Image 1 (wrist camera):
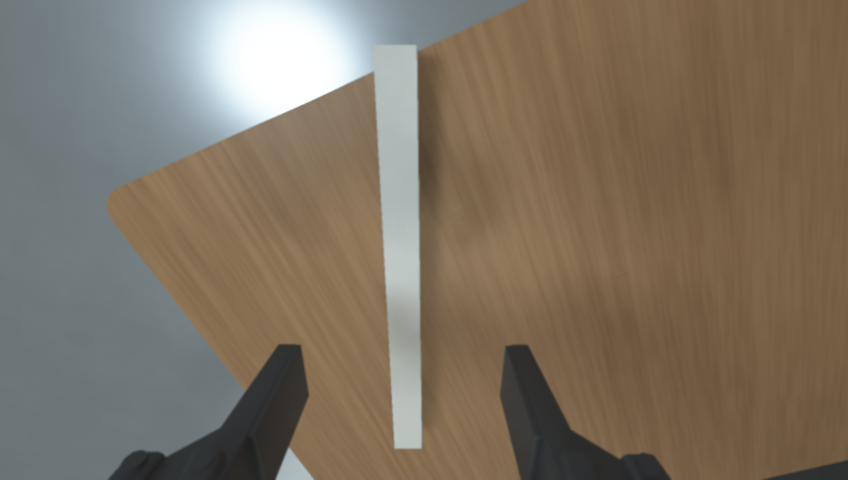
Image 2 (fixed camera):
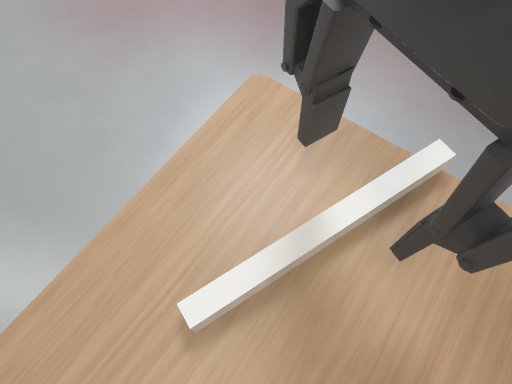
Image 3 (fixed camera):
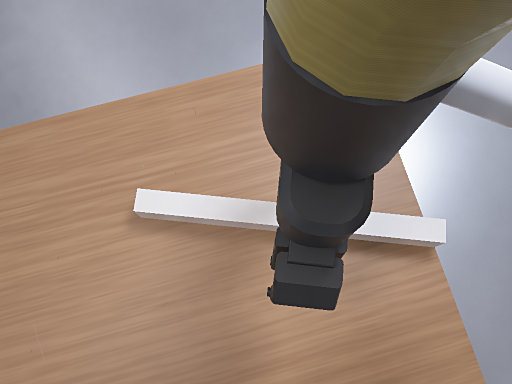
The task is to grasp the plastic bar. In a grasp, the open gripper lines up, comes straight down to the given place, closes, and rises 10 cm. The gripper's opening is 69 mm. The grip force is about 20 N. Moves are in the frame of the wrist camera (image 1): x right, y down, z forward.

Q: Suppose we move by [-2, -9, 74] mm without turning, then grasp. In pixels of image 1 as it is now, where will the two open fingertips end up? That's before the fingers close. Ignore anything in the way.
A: [347, 305] and [468, 305]

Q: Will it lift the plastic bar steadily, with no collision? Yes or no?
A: Yes

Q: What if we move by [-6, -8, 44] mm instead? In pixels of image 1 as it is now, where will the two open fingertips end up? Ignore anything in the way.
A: [325, 317] and [469, 318]

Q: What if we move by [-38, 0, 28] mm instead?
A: [239, 345] and [399, 346]

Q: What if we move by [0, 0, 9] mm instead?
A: [313, 361] and [496, 361]

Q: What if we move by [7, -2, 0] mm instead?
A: [326, 363] and [521, 364]
